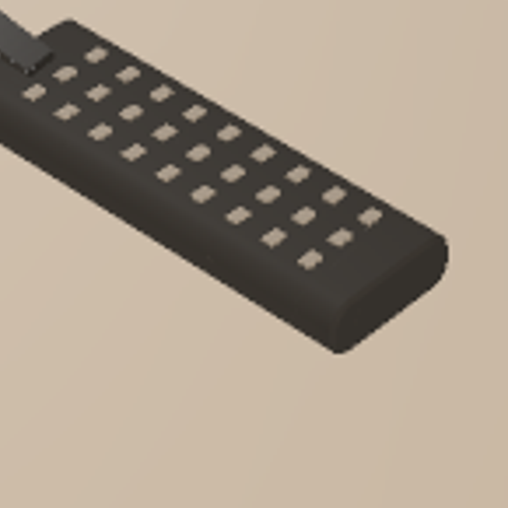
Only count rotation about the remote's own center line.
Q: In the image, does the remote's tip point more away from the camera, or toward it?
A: toward
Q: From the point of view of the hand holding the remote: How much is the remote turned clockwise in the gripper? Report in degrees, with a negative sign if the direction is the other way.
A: -12
